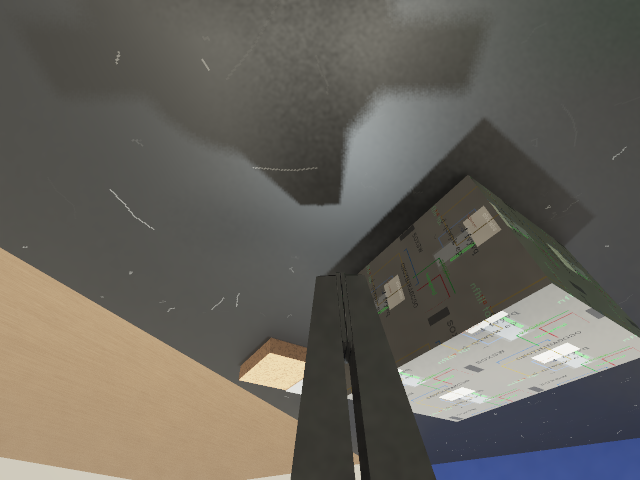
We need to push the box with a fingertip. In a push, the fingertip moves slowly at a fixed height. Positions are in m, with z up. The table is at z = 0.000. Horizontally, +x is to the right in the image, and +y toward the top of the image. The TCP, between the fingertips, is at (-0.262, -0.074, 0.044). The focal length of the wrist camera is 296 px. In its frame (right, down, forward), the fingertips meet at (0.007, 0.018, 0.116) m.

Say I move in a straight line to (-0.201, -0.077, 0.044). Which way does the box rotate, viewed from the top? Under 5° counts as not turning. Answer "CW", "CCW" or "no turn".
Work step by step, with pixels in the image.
The push goes from (339, 285) to (490, 286).
In the image, it goes mostly right.
The center of mass is at (461, 316). Projected to the push's height, it's at (471, 338).
The push's line passes above the center of mass.
Pushing right, above the center of mass, turns it clockwise.
Answer: CW

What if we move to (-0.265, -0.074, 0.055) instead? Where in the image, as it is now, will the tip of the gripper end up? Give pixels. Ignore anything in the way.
(334, 312)

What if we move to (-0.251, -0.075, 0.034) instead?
(362, 268)

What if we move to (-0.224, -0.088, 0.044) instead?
(426, 303)
